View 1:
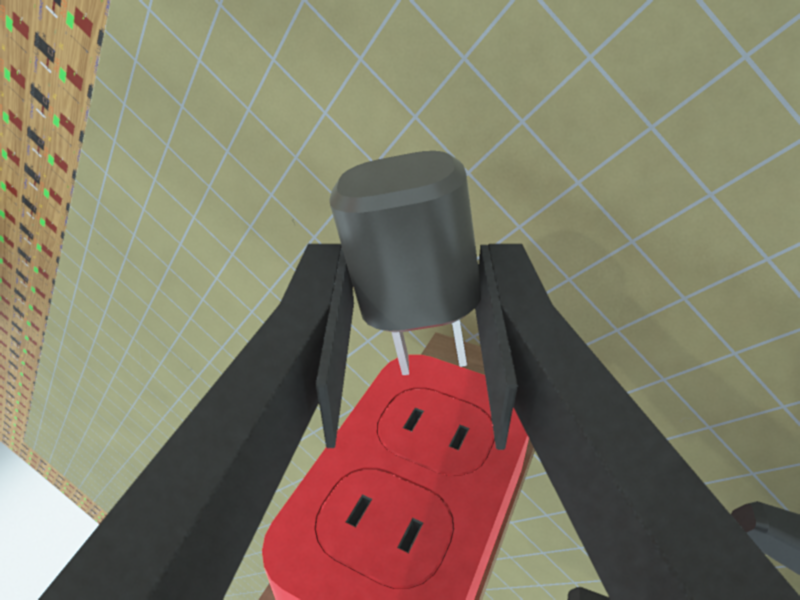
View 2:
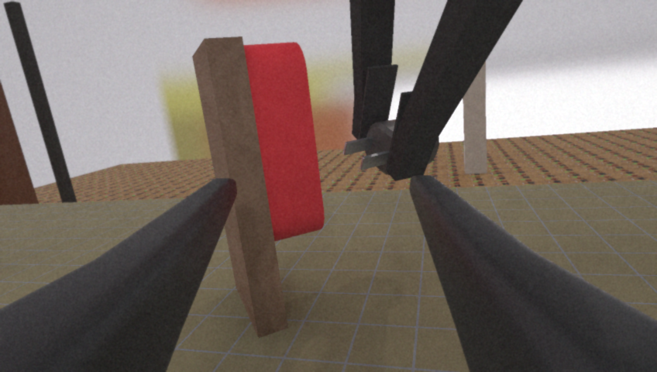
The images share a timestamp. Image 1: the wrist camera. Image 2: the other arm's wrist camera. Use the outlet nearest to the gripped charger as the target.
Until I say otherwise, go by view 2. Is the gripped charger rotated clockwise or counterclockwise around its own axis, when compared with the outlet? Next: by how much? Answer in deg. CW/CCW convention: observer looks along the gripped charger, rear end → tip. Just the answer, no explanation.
Counterclockwise, 28°

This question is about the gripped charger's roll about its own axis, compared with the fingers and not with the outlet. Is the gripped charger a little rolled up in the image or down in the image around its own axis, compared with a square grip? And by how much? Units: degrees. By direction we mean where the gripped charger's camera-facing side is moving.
Down, 1°

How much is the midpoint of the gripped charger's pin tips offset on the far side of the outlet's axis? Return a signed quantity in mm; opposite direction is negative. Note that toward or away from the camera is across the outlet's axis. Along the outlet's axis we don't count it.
0

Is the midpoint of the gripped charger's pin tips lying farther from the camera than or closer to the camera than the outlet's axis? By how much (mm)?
0 mm

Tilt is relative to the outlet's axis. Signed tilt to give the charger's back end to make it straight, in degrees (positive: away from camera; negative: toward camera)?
-11°

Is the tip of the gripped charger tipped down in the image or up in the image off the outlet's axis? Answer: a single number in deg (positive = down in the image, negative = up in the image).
2

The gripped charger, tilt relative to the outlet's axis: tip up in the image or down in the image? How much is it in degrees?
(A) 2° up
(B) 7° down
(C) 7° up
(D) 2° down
D
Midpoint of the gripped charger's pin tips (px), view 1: (433,362)
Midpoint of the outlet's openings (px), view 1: (436,428)
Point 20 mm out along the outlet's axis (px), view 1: (438,373)
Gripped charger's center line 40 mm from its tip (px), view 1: (400,197)
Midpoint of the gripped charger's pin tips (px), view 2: (352,156)
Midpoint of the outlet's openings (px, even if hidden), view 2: (300,170)
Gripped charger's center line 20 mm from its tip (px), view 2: (385,148)
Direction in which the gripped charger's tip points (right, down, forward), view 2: [-0.81, 0.23, -0.54]
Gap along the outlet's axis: 25 mm
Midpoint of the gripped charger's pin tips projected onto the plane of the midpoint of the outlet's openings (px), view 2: (299,166)
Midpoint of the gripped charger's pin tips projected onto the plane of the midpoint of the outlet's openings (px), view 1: (430,432)

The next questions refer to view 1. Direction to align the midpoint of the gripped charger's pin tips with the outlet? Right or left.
Right

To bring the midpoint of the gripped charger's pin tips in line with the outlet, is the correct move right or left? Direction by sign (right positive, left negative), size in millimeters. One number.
1
